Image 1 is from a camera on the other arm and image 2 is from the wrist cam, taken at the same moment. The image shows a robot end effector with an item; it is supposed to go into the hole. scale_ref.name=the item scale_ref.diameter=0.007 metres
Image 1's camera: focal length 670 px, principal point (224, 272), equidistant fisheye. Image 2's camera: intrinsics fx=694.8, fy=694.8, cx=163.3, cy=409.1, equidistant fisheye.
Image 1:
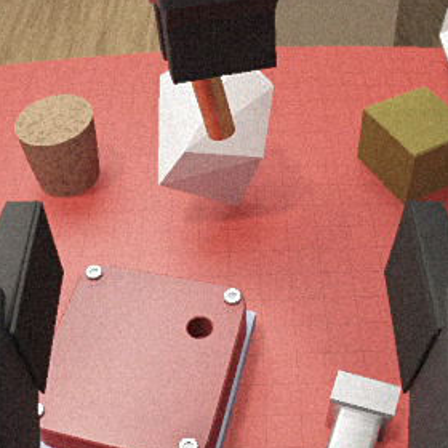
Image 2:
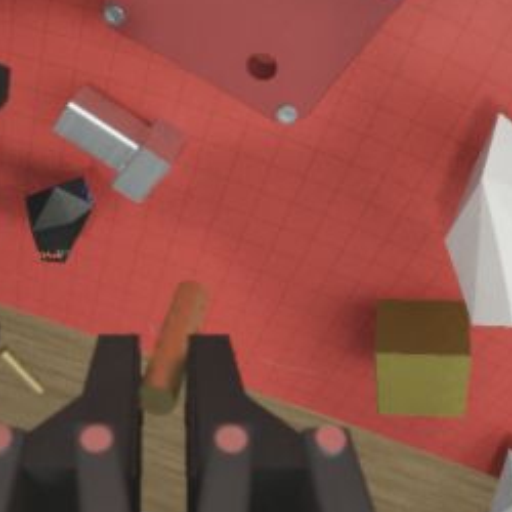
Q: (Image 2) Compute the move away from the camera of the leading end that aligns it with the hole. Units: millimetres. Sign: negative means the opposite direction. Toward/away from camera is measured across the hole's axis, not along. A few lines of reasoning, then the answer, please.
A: Image 2: leading end at (191, 294), hole at (261, 67)
Image 1: leading end at (221, 131), hole at (199, 327)
Let g be the gap along the axis, d the offset away from image 2's camera, and s the offset to the right in image 2
s ≈ 1.4 mm
In image 2 it looks 47.3 mm out along the axis: 0.44 g + 0.9 d - 0.01 s = 47.3
In image 1 it looks 46.2 mm out along the axis: 0.55 g - 0.09 d + 0.83 s = 46.2
Solving: g = 83.8 mm, d = 11.6 mm
Final answer: -11.6
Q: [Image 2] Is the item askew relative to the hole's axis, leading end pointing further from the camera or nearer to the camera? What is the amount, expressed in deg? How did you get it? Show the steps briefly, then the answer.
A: If it were straight, the item would be seen about 46° from end-on
It's seen about 36° from end-on
Its tail end leans 46 - 36 = 10° nearer to the camera, so its leading end points further from the camera
Final answer: 10° further
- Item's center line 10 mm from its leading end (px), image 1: (211, 99)
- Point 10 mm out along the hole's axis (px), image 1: (197, 310)
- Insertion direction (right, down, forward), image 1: [0.05, 0.61, 0.79]
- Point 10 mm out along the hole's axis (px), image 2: (256, 82)
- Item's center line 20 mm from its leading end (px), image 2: (171, 355)
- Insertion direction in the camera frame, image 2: [0.25, -0.79, 0.57]
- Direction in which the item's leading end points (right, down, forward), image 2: [0.22, -0.68, 0.70]
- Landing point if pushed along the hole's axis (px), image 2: (255, 101)
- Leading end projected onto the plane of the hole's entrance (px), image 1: (233, 322)
